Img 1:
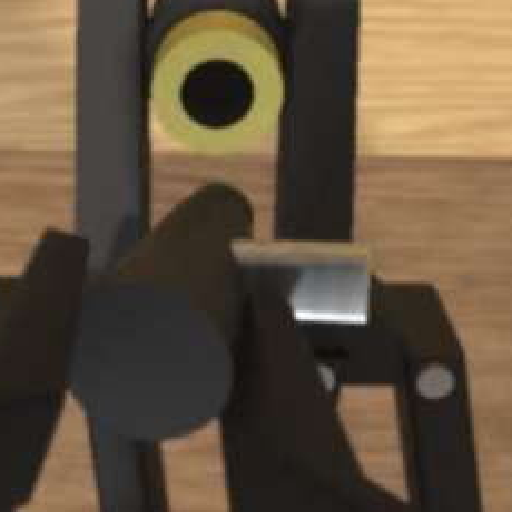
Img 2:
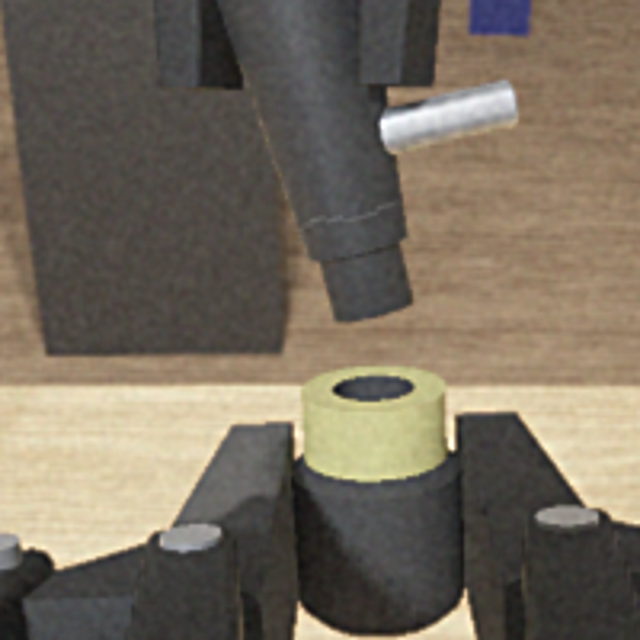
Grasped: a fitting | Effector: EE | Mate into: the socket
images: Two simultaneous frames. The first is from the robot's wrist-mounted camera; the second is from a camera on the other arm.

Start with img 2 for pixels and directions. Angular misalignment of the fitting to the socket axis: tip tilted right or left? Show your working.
Tip at (374, 312)
20 mm back along its center line: (320, 94)
If it were straight, that would be at (365, 88)
The difference has a component of 45.9 px left
At about 11.5 px/mm, that's 45.9 / 11.5 = 4.0 mm
Its tail end leans asin(4.0 / 20) = 12° that way, so its tip points right
Final answer: Right
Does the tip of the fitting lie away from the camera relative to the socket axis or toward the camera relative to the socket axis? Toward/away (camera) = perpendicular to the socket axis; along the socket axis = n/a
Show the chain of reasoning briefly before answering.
Img 2: tip at (374, 312), socket at (373, 387)
Img 1: tip at (219, 215), socket at (217, 94)
Let g be the gap along the axis, d the offset away from img 2's camera, and s the offset to the right in img 2
s ≈ 0.4 mm
In img 2 it looks 6.7 mm out along the axis: 0.95 g + 0.32 d = 6.7
In img 1 it looks 12.6 mm out along the axis: 0.38 g - 0.92 d + 0.05 s = 12.6
Solving: g = 10.2 mm, d = -9.4 mm
Final answer: Toward
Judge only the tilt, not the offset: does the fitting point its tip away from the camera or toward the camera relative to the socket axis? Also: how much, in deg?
Toward, 7°
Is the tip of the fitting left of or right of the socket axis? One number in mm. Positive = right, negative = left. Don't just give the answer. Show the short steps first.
Tip at (374, 312), socket at (373, 387)
Gap along the axis ≈ 10.2 mm
Pushed straight in, it lands at (378, 420)
Its miss has a component of 4.1 px right
Scale that way ≈ 10.49 px/mm
Offset = 4.1 / 10.49 = 0.4 mm
Final answer: 0.4
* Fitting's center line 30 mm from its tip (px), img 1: (148, 354)
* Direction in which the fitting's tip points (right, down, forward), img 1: [0.25, -0.42, 0.88]
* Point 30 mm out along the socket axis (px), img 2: (361, 81)
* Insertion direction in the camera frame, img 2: [0.04, 0.93, 0.35]
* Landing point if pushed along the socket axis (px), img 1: (218, 171)
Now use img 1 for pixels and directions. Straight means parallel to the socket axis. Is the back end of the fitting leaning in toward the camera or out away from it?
toward
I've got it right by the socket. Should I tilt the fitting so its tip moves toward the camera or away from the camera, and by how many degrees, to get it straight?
Tip toward the camera, 8°
